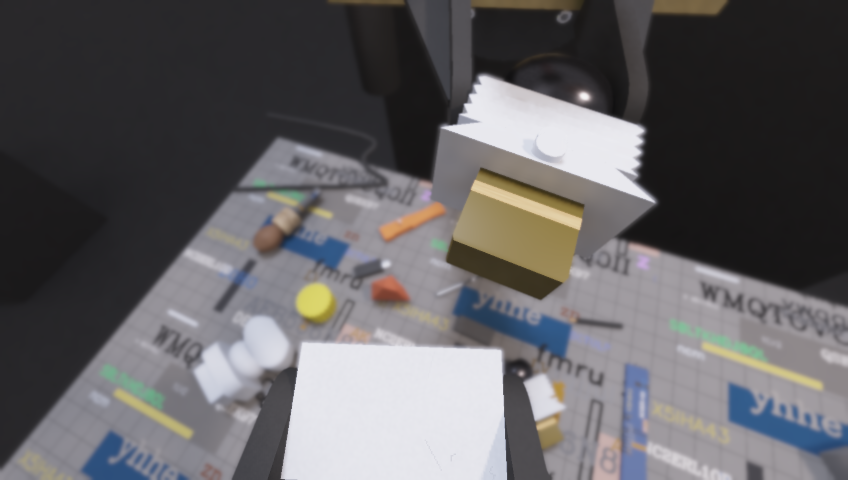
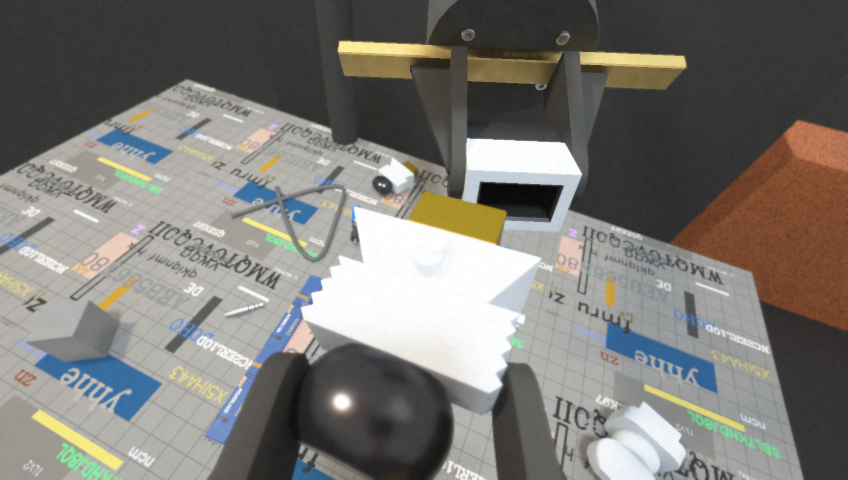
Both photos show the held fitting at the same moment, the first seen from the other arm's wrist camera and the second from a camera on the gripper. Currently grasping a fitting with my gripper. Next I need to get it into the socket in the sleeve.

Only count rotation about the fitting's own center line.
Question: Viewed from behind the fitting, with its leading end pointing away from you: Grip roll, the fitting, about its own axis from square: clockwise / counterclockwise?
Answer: counterclockwise

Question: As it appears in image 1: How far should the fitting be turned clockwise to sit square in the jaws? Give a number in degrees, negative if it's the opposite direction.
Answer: -3

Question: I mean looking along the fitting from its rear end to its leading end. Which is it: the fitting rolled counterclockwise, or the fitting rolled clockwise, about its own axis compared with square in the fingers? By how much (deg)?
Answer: counterclockwise, 3°

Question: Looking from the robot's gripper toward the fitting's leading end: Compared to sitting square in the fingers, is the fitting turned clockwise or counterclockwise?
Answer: counterclockwise

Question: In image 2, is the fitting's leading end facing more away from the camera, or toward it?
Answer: away
